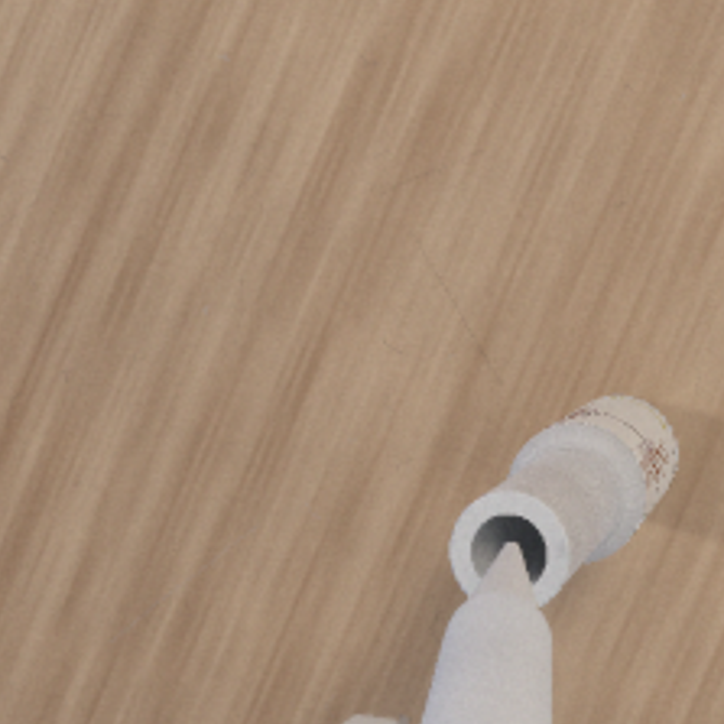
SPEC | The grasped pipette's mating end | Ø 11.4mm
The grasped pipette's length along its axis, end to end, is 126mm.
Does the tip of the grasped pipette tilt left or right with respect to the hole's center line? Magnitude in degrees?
Left, 10 degrees
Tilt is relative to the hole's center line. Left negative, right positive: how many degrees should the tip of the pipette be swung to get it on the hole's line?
10°
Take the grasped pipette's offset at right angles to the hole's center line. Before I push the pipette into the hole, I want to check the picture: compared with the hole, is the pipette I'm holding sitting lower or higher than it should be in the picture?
higher
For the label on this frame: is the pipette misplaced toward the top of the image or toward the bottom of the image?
Top
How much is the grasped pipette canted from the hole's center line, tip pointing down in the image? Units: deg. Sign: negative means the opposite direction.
-1
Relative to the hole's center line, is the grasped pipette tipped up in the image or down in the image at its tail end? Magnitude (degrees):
Down, 1 degree
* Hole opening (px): [508, 553]
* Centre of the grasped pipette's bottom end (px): [511, 549]
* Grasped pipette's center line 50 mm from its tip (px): [499, 638]
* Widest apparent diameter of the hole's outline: 80 px
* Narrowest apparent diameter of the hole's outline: 76 px
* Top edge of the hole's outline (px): [508, 513]
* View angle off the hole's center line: 16 degrees
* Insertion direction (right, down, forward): [0.21, 0.03, 0.98]
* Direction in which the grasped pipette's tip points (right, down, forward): [0.04, 0.01, 1.00]
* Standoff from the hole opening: 8.9 mm
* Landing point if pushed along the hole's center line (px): [523, 538]
